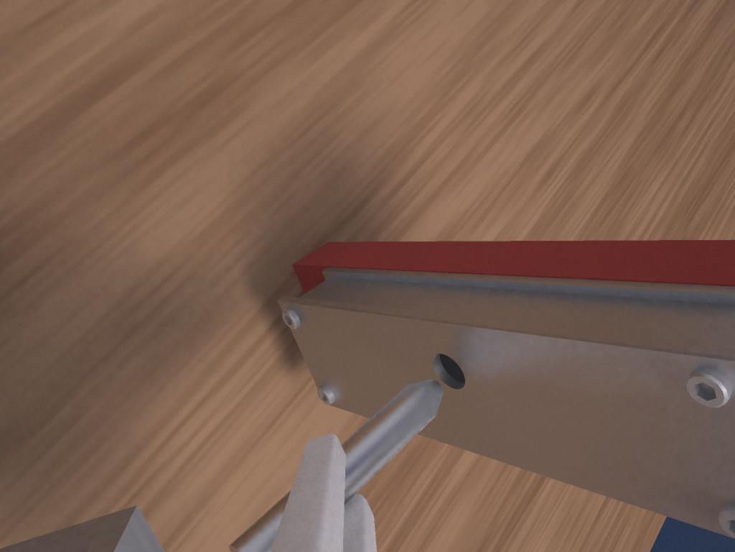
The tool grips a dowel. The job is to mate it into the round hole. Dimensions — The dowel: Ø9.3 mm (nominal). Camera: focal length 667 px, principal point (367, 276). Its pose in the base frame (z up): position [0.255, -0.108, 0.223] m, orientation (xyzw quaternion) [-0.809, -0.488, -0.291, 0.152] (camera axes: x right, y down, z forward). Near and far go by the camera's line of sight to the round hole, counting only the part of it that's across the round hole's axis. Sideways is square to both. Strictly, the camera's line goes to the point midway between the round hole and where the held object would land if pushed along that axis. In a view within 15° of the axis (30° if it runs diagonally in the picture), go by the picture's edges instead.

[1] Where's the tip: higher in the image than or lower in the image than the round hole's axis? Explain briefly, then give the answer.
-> Tip at (436, 386), round hole at (448, 371)
Gap along the axis ≈ 4.9 mm
Pushed straight in, it lands at (449, 375)
Its miss has a component of 3.5 px toward the bottom of the picture
Scale that way ≈ 4.36 px/mm
Offset = 3.5 / 4.36 = 0.8 mm
=> Lower

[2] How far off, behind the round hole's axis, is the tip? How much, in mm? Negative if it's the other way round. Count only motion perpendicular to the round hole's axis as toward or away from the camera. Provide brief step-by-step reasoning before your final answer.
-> Tip at (436, 386), round hole at (448, 371)
Gap along the axis ≈ 4.9 mm
Pushed straight in, it lands at (449, 375)
Its miss has a component of 1.2 px away from the viewer
Scale that way ≈ 2.3 px/mm
Offset = 1.2 / 2.3 = 0.5 mm
=> 0.5

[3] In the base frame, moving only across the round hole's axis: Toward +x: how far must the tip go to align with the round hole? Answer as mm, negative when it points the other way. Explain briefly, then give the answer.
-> Move toward the bottom of the picture ≈ -0.8 mm, along [0.82, 0.00, 0.57]
Move away from the viewer ≈ -0.5 mm, along [0.57, 0.00, -0.82]
x: -0.8 × 0.82 + -0.5 × 0.57 = -0.9 mm
=> -0.9

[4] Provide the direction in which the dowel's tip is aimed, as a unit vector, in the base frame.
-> [-0.03, 1.00, -0.01]

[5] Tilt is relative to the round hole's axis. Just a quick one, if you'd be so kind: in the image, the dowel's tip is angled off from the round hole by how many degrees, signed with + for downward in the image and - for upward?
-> -2°

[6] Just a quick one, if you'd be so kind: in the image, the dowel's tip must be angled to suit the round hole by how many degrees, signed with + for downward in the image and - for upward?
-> +2°

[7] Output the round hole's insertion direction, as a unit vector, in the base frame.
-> [0.00, 1.00, 0.00]

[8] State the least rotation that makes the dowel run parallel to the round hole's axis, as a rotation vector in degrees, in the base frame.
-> [0, 0, -2]

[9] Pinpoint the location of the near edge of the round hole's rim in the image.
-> (457, 363)

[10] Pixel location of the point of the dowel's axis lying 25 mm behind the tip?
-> (361, 456)

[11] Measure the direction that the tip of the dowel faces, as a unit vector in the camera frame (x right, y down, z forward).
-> [0.69, -0.50, 0.53]

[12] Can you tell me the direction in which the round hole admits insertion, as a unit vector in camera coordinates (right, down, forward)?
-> [0.70, -0.48, 0.53]

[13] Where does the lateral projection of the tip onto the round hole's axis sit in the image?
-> (435, 383)

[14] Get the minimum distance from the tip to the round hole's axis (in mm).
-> 1.0 mm
